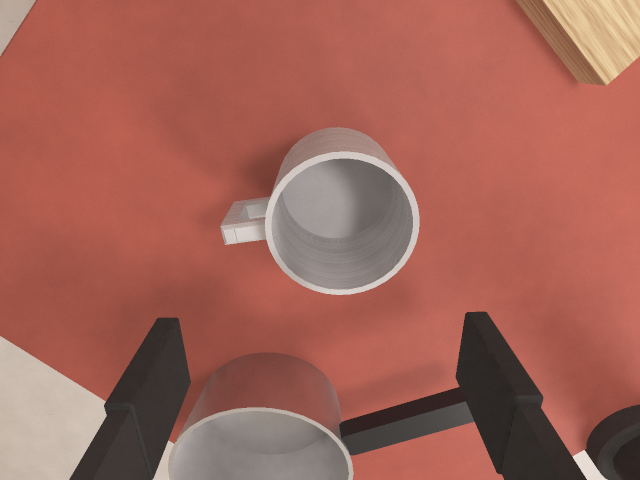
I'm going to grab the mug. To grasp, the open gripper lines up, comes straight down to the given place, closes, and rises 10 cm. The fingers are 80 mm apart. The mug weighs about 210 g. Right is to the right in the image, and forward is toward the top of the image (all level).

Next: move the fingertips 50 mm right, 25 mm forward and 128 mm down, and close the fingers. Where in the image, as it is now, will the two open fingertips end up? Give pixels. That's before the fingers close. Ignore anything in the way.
(337, 162) and (481, 160)

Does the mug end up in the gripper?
No.

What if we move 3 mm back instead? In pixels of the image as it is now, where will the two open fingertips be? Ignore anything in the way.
(186, 358) and (458, 353)

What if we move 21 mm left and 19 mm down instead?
(139, 314) and (378, 309)

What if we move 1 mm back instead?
(186, 352) and (459, 347)

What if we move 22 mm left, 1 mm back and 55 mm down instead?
(172, 266) and (363, 262)

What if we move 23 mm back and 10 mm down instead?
(203, 386) and (440, 382)

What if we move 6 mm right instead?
(206, 351) and (480, 345)

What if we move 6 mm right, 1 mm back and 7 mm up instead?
(201, 370) and (489, 365)

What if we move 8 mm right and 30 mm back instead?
(224, 426) and (472, 421)
